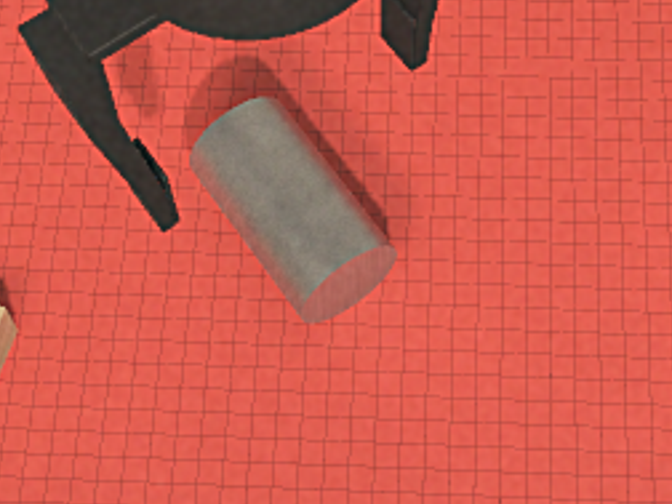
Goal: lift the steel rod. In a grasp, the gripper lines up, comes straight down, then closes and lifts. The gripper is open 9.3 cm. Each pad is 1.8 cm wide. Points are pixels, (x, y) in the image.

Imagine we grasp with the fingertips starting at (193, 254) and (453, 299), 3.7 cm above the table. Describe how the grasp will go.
It slips out of the fingers as they lift.
